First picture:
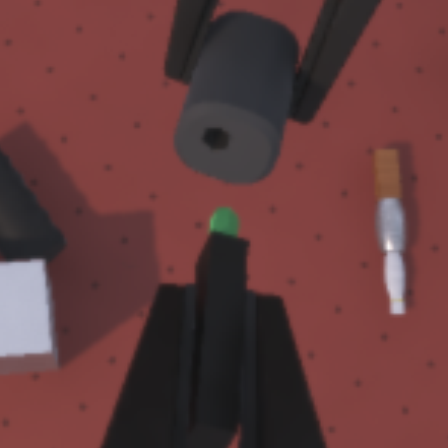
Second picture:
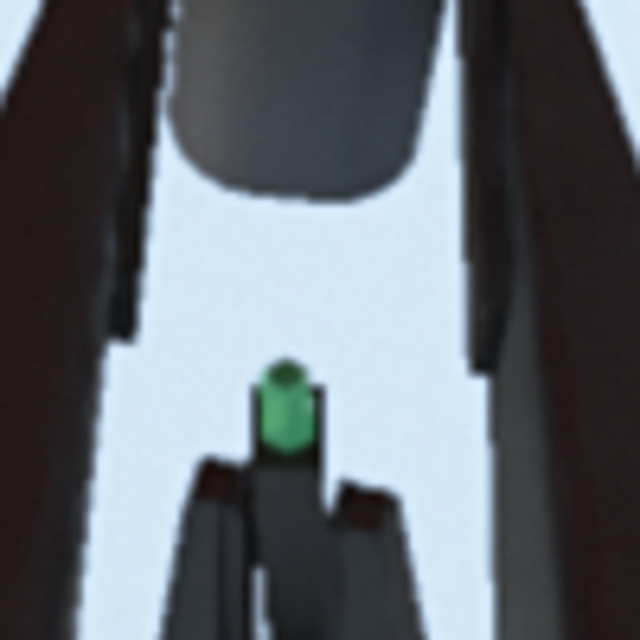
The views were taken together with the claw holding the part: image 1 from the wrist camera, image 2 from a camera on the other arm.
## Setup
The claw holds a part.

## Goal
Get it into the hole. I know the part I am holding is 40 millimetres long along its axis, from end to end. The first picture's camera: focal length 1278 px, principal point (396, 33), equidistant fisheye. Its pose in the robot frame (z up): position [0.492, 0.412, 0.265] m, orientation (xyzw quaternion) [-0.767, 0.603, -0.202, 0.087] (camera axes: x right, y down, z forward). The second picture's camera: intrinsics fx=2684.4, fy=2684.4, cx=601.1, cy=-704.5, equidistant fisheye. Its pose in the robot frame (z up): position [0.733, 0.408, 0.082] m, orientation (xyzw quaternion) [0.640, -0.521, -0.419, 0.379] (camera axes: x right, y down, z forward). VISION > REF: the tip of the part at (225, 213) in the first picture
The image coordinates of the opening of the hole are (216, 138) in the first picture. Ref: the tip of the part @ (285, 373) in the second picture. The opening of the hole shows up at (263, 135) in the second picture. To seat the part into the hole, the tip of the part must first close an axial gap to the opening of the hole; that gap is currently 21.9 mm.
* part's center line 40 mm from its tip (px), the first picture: (207, 442)
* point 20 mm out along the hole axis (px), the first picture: (194, 223)
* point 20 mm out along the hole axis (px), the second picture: (243, 292)
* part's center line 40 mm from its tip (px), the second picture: (298, 610)
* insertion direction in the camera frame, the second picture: [0.17, -0.79, -0.58]
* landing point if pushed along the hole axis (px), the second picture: (311, 206)
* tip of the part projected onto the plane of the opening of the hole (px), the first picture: (247, 120)
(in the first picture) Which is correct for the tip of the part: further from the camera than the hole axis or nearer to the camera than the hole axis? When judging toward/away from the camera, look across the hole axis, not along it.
nearer
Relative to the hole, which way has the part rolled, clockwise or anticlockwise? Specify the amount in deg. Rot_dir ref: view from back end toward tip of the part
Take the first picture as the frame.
Unclear from this view: somewhere between 14.0 degrees clockwise and 16.0 degrees anticlockwise. I'd look again from closer, or from another side.
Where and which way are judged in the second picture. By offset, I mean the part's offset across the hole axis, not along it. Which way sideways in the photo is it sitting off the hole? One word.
right
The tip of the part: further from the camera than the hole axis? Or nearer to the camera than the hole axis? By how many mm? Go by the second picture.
nearer, 5.1 mm
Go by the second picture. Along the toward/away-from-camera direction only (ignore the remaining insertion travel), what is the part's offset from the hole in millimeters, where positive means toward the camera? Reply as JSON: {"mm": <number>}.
{"mm": 5.1}
